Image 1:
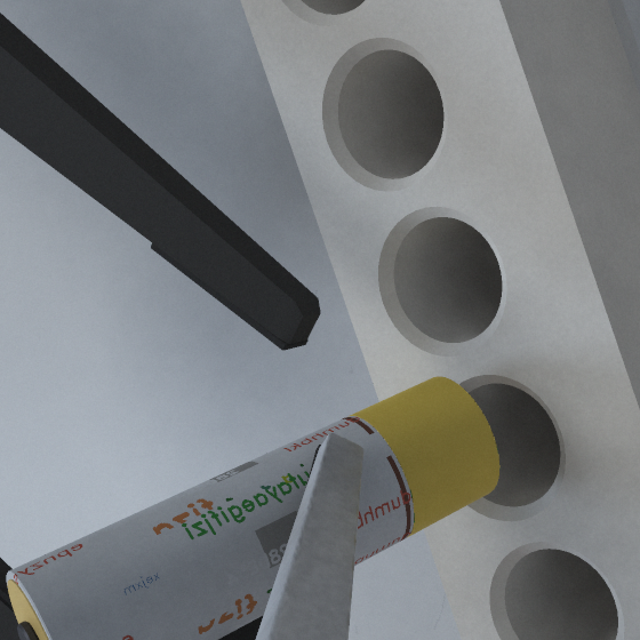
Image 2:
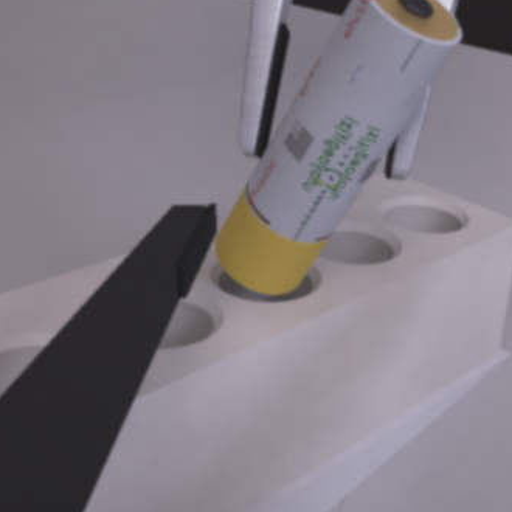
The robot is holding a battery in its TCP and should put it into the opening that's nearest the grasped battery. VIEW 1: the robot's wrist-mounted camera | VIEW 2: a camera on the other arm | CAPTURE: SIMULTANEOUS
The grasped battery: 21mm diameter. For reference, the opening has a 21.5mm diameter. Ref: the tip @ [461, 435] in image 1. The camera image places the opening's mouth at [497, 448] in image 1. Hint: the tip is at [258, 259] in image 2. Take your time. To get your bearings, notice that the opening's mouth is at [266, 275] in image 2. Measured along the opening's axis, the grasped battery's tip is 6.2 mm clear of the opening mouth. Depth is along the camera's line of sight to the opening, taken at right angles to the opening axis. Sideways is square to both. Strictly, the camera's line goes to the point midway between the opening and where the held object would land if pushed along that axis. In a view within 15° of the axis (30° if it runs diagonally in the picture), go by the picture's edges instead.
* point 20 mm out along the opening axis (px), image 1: [433, 484]
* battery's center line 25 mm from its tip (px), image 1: [330, 500]
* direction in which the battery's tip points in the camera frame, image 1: [0.77, -0.34, 0.55]
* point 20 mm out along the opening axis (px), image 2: [272, 194]
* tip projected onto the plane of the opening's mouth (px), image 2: [257, 284]
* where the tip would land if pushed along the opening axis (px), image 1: [480, 425]
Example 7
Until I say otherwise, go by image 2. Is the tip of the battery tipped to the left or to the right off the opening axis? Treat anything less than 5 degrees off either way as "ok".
left
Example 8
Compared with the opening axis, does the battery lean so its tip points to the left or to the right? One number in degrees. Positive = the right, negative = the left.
-21.0
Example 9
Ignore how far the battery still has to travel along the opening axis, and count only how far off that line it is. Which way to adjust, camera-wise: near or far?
Far.
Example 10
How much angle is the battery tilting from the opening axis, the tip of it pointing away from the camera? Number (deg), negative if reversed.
16.7
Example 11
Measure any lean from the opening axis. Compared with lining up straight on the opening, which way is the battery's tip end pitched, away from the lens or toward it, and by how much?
Away from the lens, 16.7°
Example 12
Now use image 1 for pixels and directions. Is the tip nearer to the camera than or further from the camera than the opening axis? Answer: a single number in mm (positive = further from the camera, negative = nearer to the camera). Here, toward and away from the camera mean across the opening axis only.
1.0
